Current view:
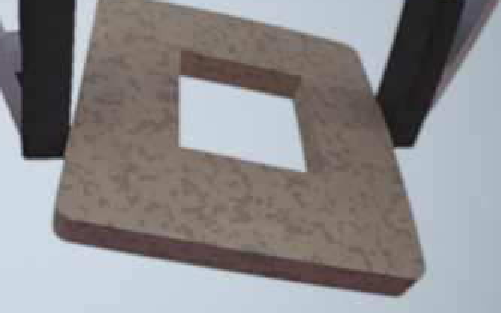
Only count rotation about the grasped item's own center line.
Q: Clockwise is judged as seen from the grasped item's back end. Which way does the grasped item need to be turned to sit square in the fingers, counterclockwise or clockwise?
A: counterclockwise
